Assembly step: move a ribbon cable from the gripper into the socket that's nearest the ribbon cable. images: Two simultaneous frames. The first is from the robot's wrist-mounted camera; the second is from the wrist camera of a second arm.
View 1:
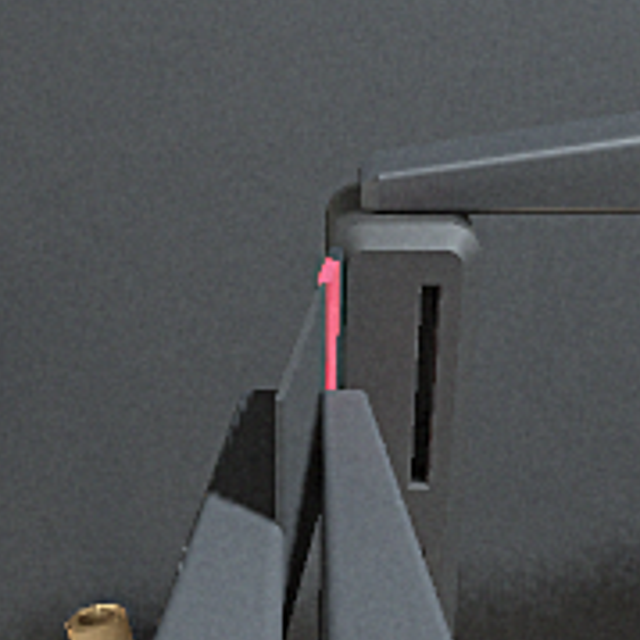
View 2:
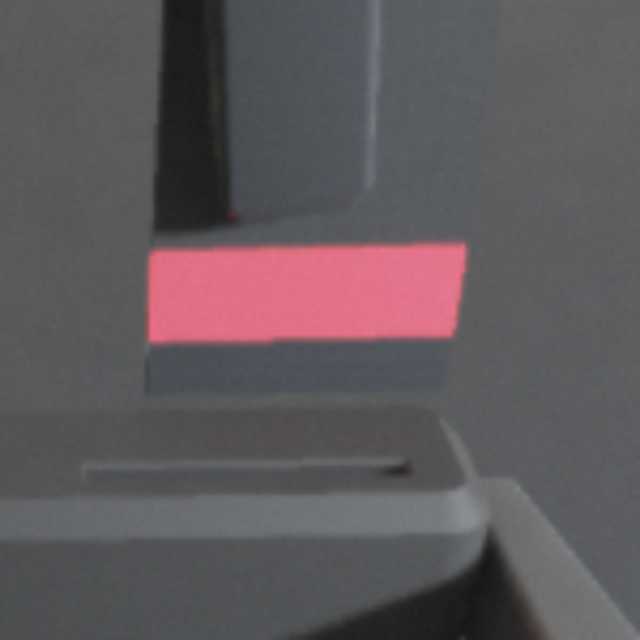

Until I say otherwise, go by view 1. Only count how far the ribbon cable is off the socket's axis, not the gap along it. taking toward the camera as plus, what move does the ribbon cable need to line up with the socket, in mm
-5.6 mm
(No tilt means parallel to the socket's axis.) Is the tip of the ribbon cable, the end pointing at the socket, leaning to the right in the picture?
Yes
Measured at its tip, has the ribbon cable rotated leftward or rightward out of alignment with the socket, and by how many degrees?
Rightward, 8°
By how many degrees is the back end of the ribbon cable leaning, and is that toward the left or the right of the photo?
8°, toward the left.
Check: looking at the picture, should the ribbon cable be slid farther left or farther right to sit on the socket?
Farther right
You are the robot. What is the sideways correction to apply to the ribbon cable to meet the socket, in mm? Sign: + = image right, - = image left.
+7.9 mm
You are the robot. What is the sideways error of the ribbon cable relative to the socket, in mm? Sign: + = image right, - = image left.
-7.9 mm
